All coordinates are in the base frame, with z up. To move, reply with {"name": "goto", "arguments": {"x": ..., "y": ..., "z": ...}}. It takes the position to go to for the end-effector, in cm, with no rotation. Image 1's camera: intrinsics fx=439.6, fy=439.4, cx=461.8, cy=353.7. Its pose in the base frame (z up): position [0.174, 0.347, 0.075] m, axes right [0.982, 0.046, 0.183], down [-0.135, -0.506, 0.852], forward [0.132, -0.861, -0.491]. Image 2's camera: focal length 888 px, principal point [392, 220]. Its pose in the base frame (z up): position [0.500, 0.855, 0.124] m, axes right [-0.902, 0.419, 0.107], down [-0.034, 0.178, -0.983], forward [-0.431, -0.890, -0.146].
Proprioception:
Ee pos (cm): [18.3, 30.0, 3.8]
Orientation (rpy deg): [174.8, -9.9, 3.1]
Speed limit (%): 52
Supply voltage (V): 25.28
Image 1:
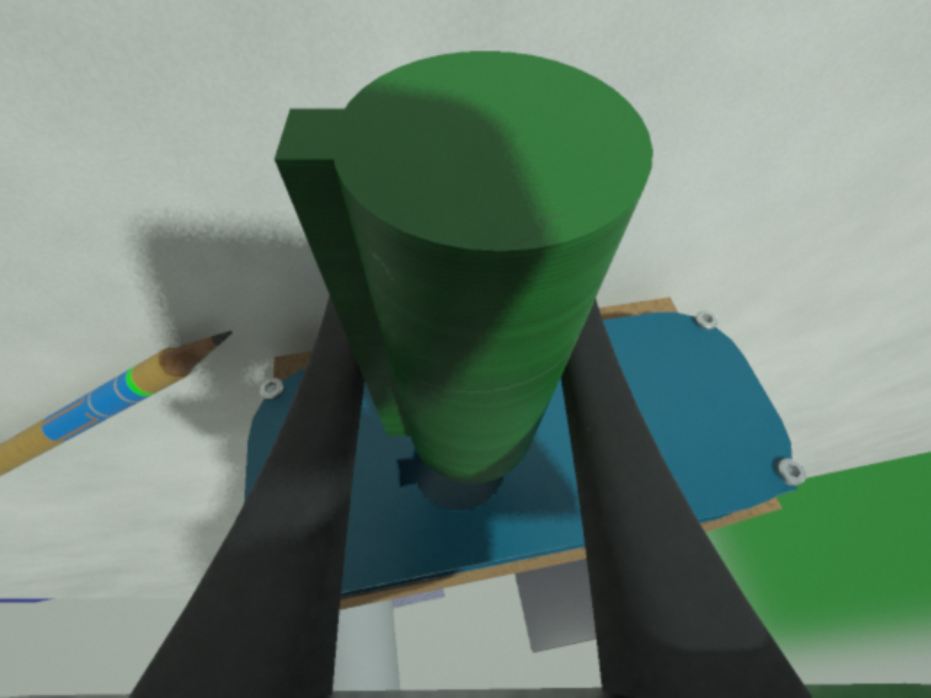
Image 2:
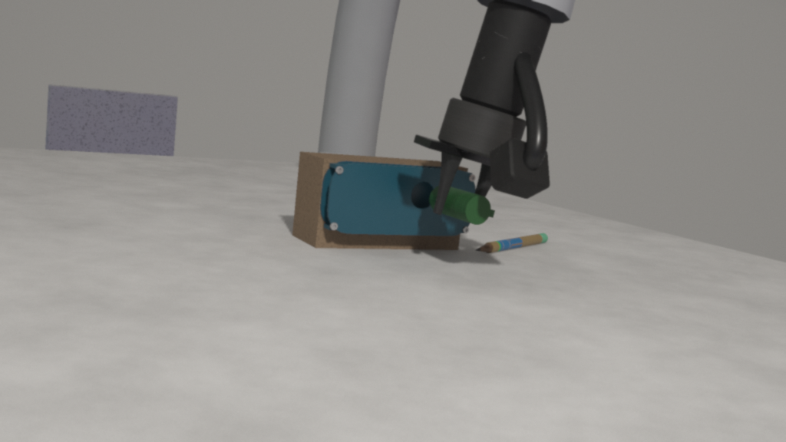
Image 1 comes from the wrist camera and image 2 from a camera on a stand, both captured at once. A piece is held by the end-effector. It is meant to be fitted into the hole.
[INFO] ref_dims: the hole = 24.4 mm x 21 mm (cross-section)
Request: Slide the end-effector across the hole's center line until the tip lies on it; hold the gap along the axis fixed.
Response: {"name": "goto", "arguments": {"x": 18.1, "y": 30.0, "z": 3.6}}
